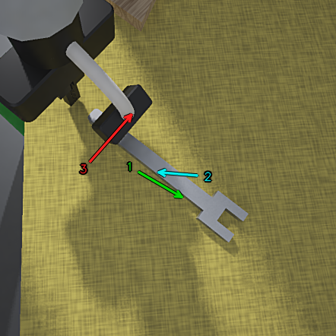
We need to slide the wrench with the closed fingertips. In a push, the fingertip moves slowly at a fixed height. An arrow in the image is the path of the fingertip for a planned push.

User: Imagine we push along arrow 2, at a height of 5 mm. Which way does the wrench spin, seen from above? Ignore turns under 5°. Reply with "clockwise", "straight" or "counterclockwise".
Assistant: straight
